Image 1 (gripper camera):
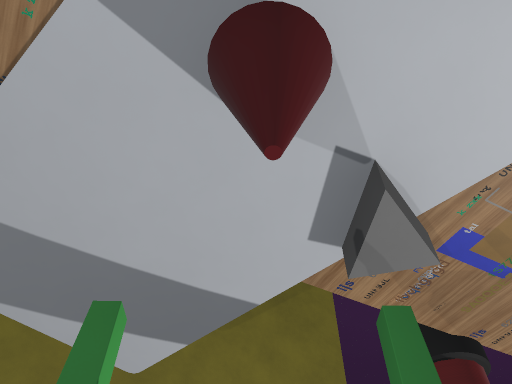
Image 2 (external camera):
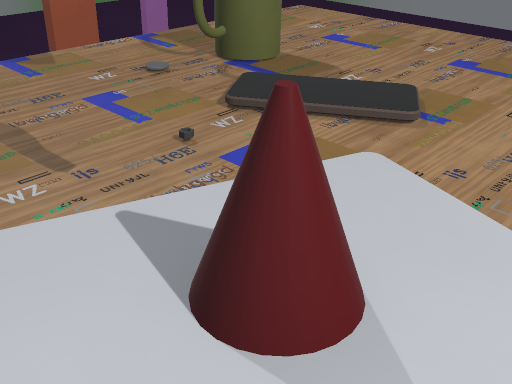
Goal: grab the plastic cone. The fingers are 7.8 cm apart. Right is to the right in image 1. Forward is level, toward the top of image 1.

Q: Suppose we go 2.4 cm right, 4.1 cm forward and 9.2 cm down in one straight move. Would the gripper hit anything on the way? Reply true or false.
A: false
